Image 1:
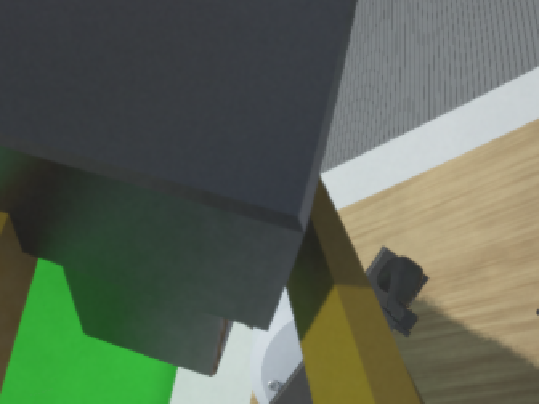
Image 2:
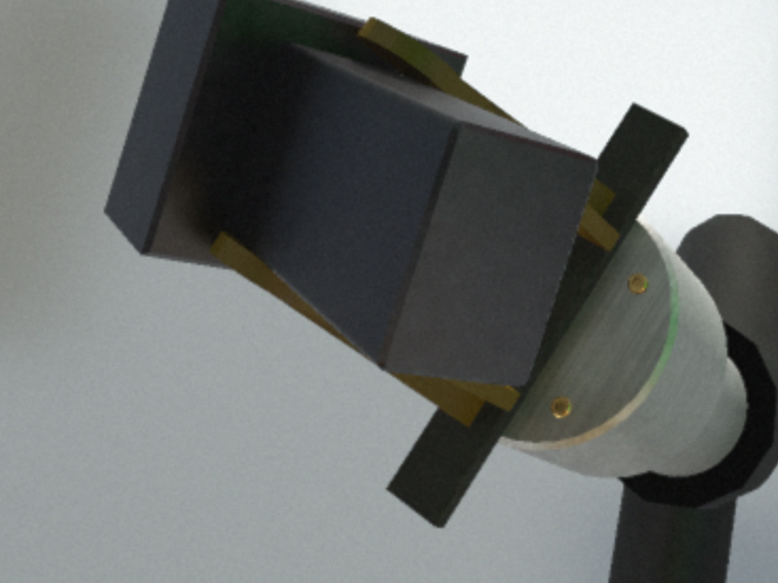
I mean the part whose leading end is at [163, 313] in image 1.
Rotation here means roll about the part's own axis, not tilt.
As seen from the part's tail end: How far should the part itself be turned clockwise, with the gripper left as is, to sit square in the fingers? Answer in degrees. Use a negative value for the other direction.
-19
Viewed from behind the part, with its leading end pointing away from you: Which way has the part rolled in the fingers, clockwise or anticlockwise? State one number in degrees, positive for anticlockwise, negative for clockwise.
-19
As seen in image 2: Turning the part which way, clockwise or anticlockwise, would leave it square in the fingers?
Clockwise
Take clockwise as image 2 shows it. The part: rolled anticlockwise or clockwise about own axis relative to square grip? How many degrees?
19° anticlockwise
